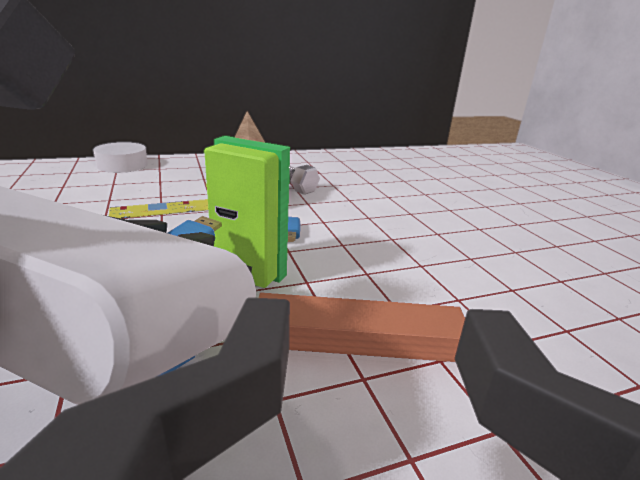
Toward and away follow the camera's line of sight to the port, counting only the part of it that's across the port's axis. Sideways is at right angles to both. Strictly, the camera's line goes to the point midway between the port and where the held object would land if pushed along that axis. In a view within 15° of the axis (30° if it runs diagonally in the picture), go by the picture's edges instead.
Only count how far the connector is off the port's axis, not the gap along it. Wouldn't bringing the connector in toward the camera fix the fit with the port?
Yes

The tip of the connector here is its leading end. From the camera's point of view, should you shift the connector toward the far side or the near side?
The near side

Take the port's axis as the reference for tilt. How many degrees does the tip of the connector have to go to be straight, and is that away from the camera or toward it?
10°, away from the camera
